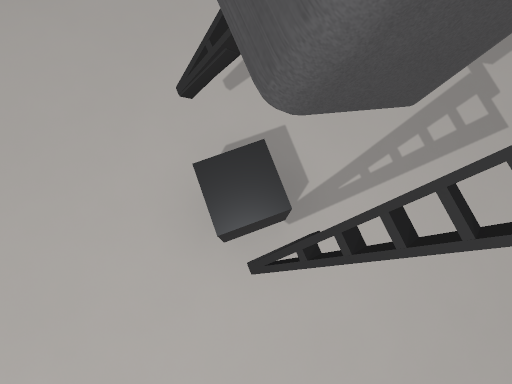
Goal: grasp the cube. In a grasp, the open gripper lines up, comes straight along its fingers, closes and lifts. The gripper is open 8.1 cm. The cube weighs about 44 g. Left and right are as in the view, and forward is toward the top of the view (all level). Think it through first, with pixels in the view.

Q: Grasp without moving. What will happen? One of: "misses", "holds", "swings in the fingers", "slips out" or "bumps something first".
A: Open fingertips: [185, 98] and [252, 260]
Their height above the table: 4.6 cm
Way in: clear.
Between the pads: nothing. They close 0.8 cm to the side of it.
Answer: misses
